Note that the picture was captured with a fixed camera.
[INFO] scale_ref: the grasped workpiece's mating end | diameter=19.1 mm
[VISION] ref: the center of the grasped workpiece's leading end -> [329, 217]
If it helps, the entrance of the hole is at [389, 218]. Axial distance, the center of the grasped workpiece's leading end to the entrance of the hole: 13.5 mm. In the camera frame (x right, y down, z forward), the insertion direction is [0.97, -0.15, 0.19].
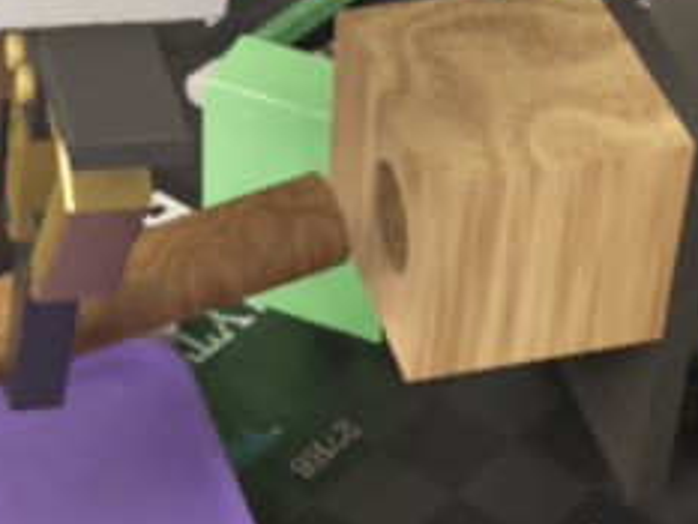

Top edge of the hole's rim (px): [381, 162]
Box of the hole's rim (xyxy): [372, 162, 407, 274]
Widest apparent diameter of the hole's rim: 113 px
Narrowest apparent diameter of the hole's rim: 30 px
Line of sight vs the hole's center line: 74.7 degrees
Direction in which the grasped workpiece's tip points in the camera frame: [0.92, -0.32, 0.23]
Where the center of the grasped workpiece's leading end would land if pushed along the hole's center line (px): [396, 207]
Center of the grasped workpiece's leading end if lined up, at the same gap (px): [323, 229]
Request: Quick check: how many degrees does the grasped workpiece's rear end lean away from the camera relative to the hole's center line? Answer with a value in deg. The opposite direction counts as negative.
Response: -2.5
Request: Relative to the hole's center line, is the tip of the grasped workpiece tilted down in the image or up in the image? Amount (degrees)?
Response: 9.8 degrees up
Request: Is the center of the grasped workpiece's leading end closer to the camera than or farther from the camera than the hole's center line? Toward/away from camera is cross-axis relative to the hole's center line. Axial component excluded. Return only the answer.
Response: Closer
